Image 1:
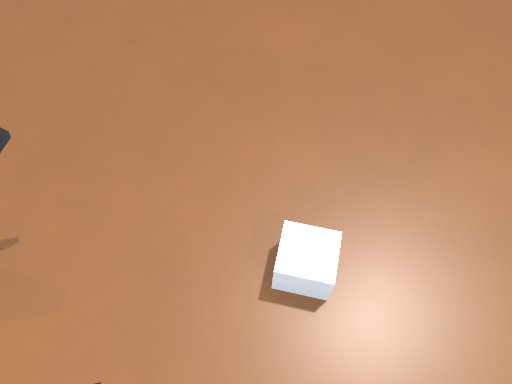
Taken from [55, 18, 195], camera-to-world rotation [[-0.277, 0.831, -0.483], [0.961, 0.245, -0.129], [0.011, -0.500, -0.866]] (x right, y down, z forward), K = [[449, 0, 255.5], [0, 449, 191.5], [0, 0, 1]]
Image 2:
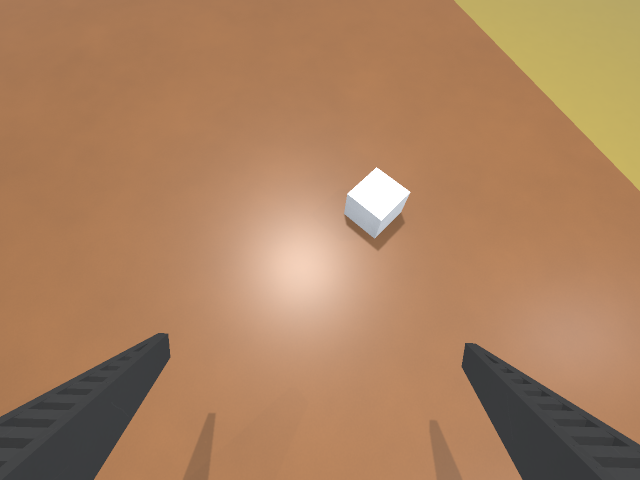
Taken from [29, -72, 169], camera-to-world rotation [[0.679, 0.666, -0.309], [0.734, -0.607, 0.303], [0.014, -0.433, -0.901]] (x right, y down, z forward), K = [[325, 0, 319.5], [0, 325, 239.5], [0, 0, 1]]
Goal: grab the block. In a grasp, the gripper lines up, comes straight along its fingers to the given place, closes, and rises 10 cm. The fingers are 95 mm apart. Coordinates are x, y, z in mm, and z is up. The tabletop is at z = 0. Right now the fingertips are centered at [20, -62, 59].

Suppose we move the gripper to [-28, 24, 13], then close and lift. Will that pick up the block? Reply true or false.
true

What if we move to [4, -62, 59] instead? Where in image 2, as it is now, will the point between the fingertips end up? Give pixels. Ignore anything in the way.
[285, 315]

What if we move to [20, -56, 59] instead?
[331, 336]

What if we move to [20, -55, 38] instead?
[330, 343]

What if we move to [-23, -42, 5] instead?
[290, 273]

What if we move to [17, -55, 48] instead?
[326, 334]

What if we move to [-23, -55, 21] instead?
[265, 279]

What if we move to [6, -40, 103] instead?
[348, 215]

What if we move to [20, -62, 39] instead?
[316, 357]
